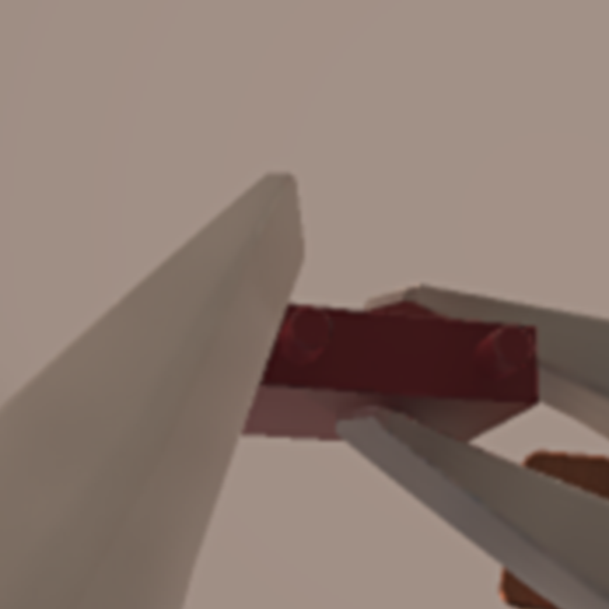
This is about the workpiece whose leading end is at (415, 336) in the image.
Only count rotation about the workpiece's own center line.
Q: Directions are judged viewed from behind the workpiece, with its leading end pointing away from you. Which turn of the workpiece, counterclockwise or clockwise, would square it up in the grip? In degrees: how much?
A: Counterclockwise, 13 deg
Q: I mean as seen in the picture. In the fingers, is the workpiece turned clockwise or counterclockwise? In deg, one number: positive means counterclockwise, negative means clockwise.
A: 13
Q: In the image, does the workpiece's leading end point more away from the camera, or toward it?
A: Toward
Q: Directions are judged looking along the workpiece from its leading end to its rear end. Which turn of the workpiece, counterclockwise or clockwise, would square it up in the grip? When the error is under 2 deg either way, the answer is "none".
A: Clockwise
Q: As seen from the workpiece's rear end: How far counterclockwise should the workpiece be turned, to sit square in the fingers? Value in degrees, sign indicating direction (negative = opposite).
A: 13
